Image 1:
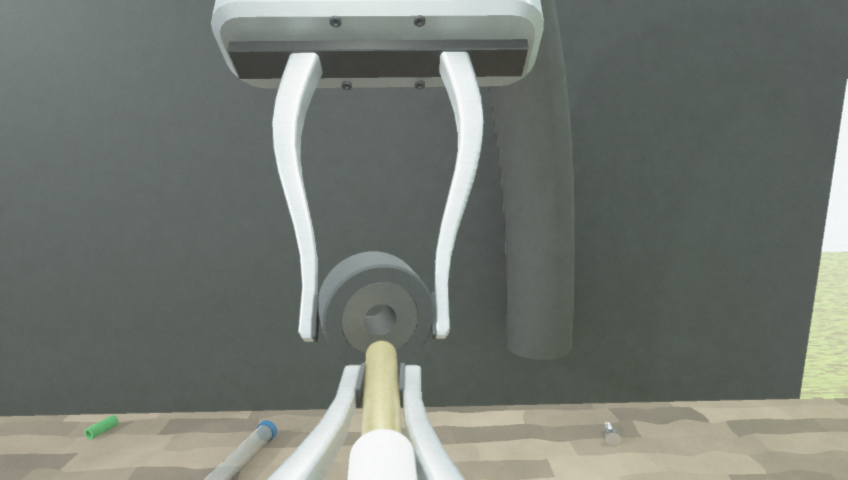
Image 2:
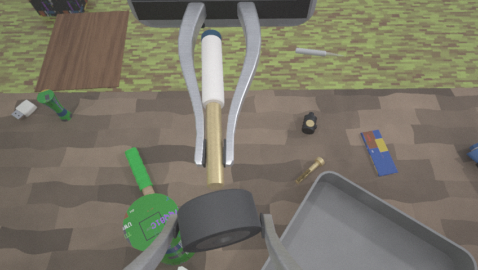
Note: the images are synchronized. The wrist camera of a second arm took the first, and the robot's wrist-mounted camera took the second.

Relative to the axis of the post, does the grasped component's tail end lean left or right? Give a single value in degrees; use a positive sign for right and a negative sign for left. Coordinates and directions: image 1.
-11
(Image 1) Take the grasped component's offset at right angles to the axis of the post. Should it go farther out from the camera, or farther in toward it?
Farther out from the camera, 6.9 mm.
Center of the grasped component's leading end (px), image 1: (380, 319)
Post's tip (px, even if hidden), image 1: (381, 353)
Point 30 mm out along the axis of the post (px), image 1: (380, 318)
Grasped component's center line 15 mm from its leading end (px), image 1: (372, 304)
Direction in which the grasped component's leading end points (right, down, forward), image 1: [0.28, 0.22, -0.93]
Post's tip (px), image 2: (215, 187)
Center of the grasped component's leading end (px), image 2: (215, 203)
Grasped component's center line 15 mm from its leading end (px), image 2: (222, 235)
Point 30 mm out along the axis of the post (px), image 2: (217, 249)
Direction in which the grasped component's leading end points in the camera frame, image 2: [-0.26, -0.84, 0.47]
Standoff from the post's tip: 10.3 mm
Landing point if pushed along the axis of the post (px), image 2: (214, 183)
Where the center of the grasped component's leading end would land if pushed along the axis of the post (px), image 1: (380, 332)
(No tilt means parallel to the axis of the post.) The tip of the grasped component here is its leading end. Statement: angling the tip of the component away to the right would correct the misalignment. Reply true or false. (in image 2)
true
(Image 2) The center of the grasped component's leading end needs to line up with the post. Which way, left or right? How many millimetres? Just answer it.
Right, 0.5 mm
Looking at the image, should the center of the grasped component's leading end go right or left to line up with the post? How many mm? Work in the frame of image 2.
Right, 0.5 mm
